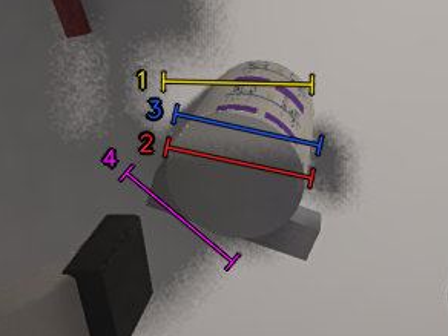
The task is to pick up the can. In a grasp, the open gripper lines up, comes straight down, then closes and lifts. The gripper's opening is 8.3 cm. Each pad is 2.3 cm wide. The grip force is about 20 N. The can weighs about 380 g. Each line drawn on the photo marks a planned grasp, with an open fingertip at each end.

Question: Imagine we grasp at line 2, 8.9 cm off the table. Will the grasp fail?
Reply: No.
